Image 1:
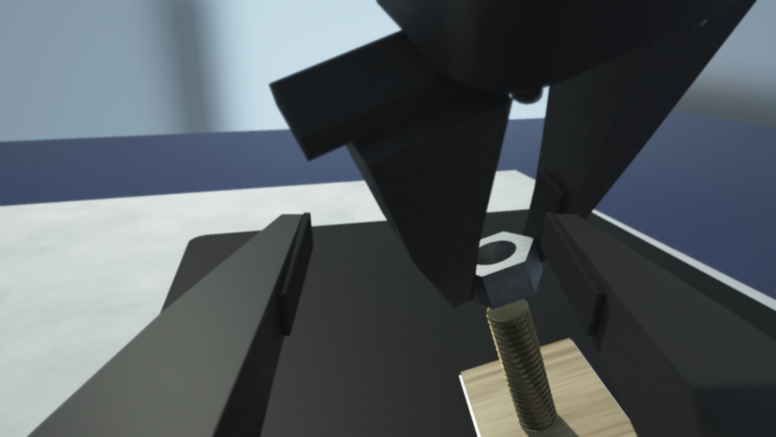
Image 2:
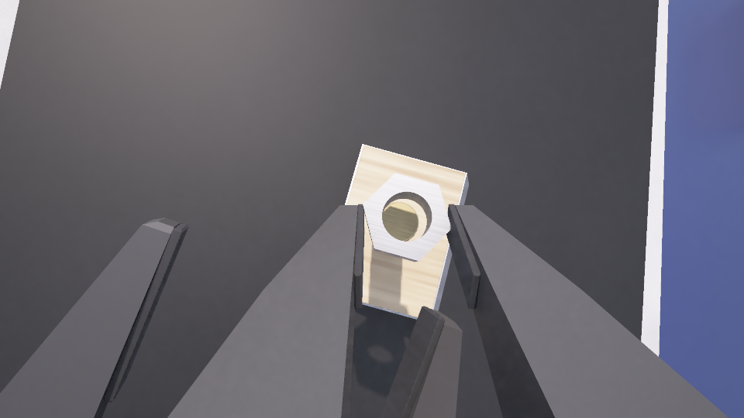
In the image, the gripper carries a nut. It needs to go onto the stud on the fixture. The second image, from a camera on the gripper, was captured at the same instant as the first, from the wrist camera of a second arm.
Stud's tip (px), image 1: (506, 307)
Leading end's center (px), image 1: (503, 284)
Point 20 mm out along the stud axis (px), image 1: (493, 261)
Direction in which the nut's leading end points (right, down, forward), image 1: [0.35, 0.87, 0.35]
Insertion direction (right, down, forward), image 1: [0.31, 0.89, 0.34]
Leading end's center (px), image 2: (403, 221)
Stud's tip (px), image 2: (398, 221)
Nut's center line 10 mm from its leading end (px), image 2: (406, 217)
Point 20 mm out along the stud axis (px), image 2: (404, 214)
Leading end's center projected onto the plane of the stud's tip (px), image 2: (400, 224)
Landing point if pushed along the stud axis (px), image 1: (510, 308)
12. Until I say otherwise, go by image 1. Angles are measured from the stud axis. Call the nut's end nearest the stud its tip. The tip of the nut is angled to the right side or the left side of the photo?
It is angled to the right side.
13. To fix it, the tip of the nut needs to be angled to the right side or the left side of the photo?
It needs to be angled to the left side.
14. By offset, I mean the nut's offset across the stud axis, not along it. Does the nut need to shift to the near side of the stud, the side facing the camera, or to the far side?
far
